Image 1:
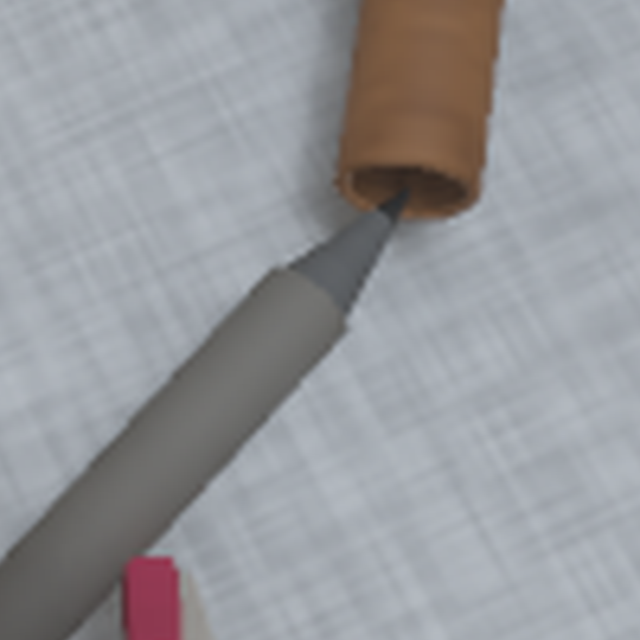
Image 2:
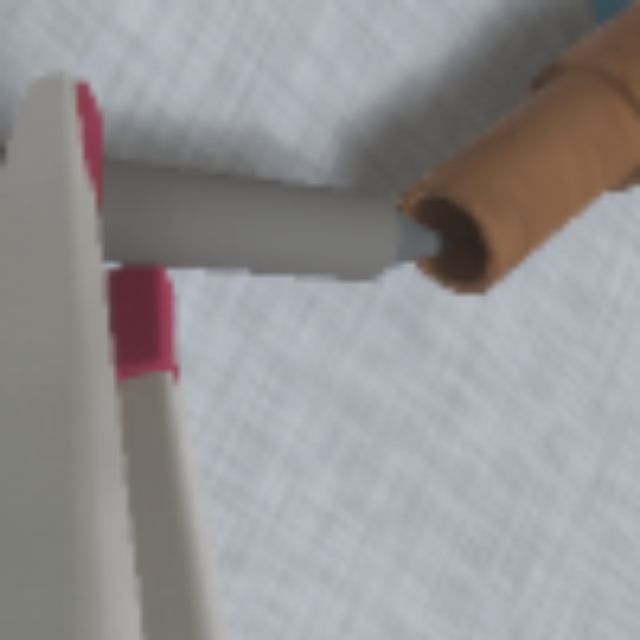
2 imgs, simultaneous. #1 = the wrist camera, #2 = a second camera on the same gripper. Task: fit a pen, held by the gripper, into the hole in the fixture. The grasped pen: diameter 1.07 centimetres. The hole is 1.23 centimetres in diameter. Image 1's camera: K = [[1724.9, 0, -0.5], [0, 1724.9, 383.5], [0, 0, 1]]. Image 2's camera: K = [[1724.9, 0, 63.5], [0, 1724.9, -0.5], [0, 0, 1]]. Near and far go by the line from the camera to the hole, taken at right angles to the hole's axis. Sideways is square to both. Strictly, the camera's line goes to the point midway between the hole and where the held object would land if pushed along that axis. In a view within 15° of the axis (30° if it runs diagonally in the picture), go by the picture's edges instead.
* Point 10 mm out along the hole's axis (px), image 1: (395, 277)
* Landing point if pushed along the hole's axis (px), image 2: (451, 243)
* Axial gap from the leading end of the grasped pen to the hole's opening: 0 mm
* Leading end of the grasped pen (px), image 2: (449, 244)
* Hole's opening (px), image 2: (445, 241)
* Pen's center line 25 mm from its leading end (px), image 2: (316, 231)
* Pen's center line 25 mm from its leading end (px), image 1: (257, 356)
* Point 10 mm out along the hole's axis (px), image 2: (396, 280)
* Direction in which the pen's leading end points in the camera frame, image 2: [0.75, 0.15, 0.64]
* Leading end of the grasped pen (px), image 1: (407, 192)
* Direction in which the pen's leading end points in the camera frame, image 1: [0.68, -0.71, 0.17]
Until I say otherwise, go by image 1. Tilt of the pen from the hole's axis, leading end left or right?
Right
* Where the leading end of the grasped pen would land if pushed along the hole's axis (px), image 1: (408, 189)
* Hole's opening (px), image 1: (406, 192)
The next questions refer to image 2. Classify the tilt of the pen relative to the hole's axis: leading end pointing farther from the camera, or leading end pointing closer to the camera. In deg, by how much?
21° farther
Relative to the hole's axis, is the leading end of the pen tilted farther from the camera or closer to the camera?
Farther
